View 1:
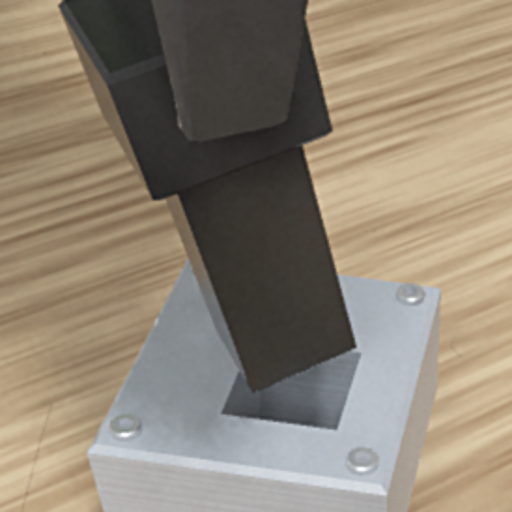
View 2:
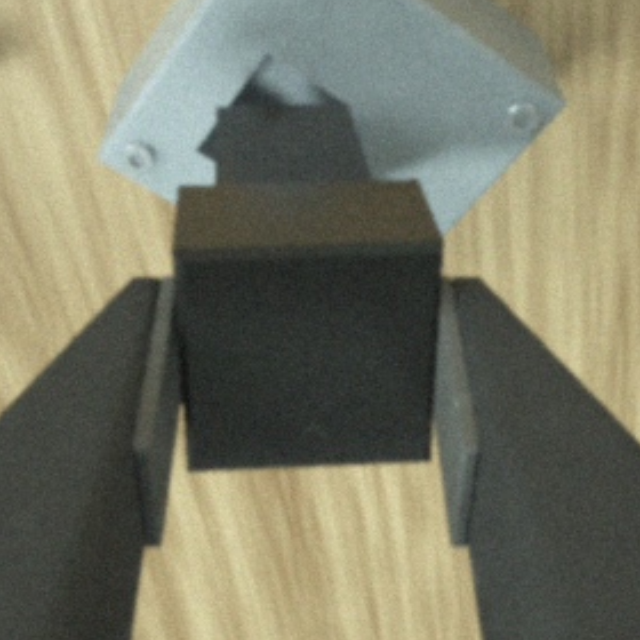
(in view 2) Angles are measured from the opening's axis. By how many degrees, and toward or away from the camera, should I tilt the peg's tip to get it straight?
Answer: 10 degrees, toward the camera.
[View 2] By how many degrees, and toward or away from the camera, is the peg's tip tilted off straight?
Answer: 10 degrees, away from the camera.
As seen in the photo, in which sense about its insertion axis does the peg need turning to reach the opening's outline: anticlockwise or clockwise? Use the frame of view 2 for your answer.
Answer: clockwise
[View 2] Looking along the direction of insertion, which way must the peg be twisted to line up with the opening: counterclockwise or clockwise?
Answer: clockwise
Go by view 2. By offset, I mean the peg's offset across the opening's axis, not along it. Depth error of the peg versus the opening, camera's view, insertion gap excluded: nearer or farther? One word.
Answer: nearer
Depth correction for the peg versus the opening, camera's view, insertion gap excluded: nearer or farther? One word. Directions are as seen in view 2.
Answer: farther
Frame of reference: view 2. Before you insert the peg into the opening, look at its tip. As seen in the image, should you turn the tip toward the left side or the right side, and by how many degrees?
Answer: The right side, 3 degrees
